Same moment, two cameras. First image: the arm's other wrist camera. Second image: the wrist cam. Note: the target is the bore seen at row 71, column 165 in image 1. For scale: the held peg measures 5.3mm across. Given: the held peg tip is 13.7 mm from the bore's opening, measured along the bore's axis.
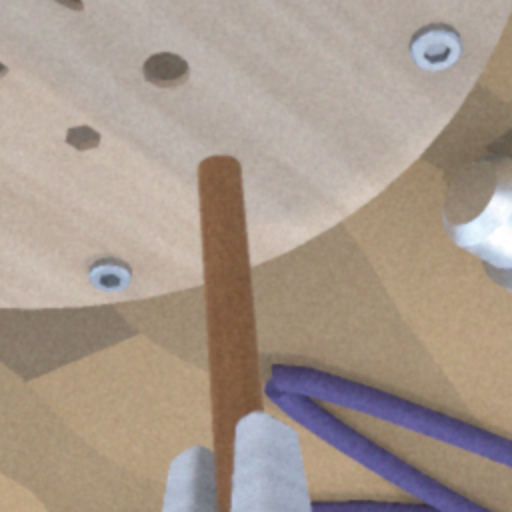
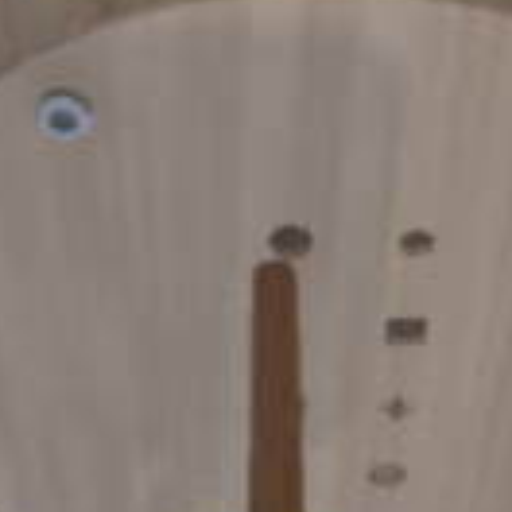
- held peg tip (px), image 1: (219, 169)
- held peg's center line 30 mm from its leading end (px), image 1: (236, 389)
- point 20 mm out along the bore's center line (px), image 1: (160, 185)
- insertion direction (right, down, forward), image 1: [-0.01, -0.73, 0.69]
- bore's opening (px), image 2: (290, 242)
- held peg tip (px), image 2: (274, 277)
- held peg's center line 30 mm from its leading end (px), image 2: (276, 475)
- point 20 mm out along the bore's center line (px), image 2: (291, 359)
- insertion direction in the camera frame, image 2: [0.00, -0.71, 0.71]
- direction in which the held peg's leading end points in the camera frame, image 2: [-0.01, -0.64, 0.77]
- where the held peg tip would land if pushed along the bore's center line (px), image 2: (275, 199)
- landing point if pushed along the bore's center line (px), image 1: (218, 93)
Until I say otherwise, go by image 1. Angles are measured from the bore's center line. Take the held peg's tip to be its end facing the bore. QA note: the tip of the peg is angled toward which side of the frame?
Left
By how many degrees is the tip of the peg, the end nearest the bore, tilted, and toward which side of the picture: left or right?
3° to the left
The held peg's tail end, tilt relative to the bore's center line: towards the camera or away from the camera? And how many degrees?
away, 4°
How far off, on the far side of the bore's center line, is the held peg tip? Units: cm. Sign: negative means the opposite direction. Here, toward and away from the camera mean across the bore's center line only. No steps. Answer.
0.35
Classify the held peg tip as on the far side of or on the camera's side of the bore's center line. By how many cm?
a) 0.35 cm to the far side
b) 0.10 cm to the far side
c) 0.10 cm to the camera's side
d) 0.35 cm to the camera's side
a
